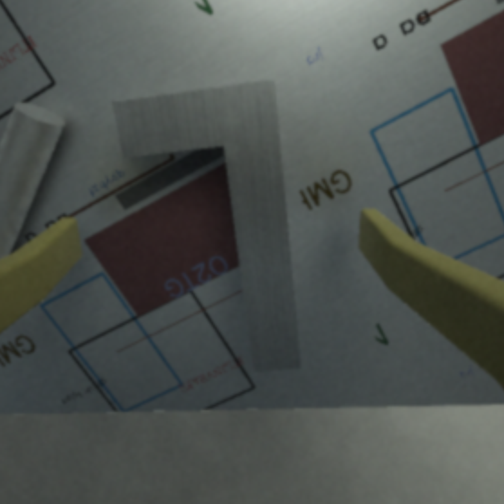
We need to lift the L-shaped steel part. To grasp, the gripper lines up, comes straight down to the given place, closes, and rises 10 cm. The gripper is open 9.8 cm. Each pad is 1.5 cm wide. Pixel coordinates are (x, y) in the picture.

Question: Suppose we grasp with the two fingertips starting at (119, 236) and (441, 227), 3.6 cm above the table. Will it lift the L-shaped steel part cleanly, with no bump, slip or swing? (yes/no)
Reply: no
